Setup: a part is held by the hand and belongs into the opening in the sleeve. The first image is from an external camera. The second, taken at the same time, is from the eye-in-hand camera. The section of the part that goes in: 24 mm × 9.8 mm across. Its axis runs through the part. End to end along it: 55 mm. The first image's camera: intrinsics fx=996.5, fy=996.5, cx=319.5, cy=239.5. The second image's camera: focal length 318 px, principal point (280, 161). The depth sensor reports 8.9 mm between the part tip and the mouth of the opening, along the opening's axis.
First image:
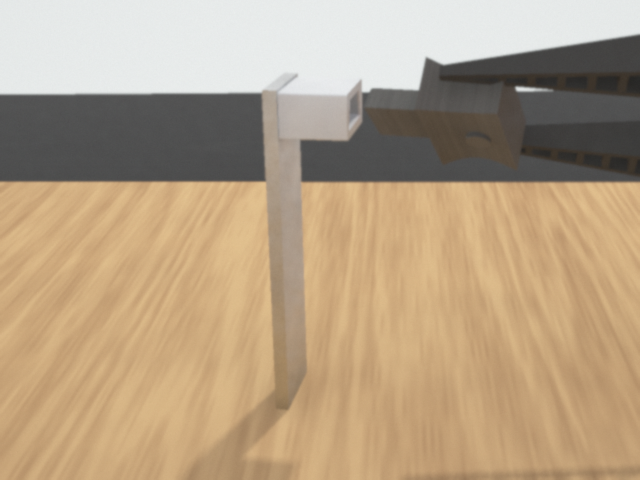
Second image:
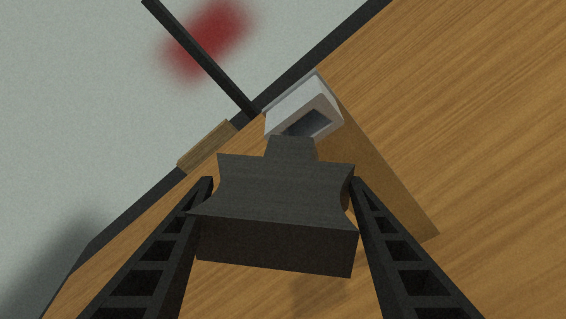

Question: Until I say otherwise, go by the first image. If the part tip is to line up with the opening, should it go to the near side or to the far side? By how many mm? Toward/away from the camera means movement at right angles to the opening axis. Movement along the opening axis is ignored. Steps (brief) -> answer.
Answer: The first image: tip at (374, 110), opening at (354, 108)
The second image: tip at (291, 145), opening at (303, 129)
Let g be the gap along the axis, d the offset away from the first image's camera, and s the offset downward in the first image
s ≈ 0.3 mm
In the first image it looks 7.6 mm out along the axis: 0.98 g + 0.18 d = 7.6
In the second image it looks -6.0 mm across the axis (right is positive): 0.96 d + 0.29 s = -6.0
Solving: g = 8.9 mm, d = -6.3 mm
=> 6.3 mm to the far side
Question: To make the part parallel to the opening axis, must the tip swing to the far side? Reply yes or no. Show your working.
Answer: If it were straight, the part would be seen about 81° from end-on
It's seen about 71° from end-on
Its back end leans 81 - 71 = 10° to the near side, so its tip points to the far side
=> No
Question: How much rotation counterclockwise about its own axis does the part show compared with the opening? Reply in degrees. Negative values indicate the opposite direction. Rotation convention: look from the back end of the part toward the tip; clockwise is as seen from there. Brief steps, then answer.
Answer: Across its tip, its midline runs from (371, 120) to (376, 99)
Matched to the opening, that would run from (374, 121) to (374, 98)
So it's rolled about 39° clockwise
=> -39
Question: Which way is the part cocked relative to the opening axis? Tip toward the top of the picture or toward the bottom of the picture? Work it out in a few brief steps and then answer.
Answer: Tip at (374, 110)
50 mm back along its center line: (500, 117)
If it were straight, that would be at (503, 113)
The difference has a component of 4.0 px toward the bottom of the picture
At about 2.67 px/mm, that's 4.0 / 2.67 = 1.5 mm
Its back end leans asin(1.5 / 50) = 2° that way, so its tip points toward the top of the picture
=> Up
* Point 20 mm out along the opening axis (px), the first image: (404, 110)
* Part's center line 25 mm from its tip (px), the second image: (283, 182)
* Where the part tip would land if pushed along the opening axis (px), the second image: (291, 135)
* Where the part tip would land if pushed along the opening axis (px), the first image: (351, 109)
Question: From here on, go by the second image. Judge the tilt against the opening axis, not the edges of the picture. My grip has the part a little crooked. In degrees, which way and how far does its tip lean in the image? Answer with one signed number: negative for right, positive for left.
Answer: -9°
